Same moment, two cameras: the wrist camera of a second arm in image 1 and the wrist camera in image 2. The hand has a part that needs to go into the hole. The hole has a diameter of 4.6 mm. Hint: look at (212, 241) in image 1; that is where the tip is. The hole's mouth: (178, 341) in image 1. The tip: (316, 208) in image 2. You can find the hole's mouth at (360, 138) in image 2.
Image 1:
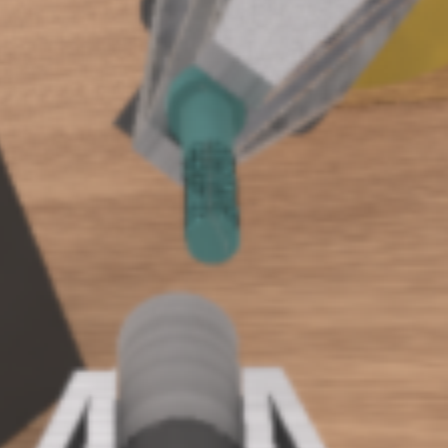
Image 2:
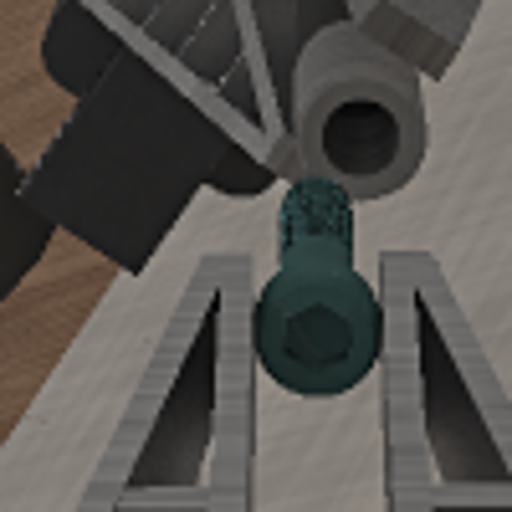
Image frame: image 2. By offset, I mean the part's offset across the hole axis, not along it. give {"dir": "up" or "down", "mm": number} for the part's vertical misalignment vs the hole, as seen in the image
{"dir": "down", "mm": 1.3}
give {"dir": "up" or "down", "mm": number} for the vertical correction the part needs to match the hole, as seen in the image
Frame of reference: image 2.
{"dir": "up", "mm": 1.3}
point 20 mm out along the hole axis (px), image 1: (175, 196)
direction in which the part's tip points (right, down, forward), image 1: [0.02, 0.43, -0.90]
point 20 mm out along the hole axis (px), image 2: (367, 234)
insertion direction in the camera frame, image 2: [0.01, -0.17, 0.99]
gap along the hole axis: 10.6 mm
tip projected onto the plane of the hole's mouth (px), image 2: (315, 159)
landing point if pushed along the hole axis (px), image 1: (216, 321)
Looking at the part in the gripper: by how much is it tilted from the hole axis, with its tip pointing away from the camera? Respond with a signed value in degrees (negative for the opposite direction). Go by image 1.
0
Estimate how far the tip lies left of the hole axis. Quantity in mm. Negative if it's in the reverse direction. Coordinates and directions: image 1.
-2.6
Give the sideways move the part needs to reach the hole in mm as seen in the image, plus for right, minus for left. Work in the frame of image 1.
-2.6 mm
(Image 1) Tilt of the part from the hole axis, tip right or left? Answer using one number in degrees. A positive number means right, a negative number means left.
0
